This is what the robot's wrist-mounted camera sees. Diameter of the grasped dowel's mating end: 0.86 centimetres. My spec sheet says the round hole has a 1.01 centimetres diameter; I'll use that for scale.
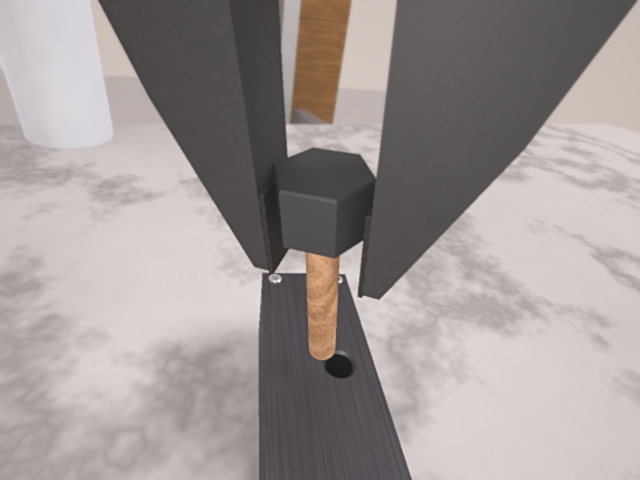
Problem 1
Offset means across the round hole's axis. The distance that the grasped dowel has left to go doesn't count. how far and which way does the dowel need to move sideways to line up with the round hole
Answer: 6.8 mm right
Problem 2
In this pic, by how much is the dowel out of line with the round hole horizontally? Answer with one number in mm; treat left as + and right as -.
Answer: +6.8 mm
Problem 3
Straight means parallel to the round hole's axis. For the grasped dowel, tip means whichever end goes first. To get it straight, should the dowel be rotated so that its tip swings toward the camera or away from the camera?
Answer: Toward the camera
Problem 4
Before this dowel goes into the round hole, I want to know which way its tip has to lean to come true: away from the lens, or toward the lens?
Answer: Toward the lens
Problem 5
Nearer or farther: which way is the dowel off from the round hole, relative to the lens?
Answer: Nearer
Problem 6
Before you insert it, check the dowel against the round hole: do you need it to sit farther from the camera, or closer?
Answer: Farther
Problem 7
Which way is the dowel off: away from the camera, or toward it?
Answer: toward
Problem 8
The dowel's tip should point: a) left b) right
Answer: a
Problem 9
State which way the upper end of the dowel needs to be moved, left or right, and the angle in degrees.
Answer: Right, 6.0 degrees
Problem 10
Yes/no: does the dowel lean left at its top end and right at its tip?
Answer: yes
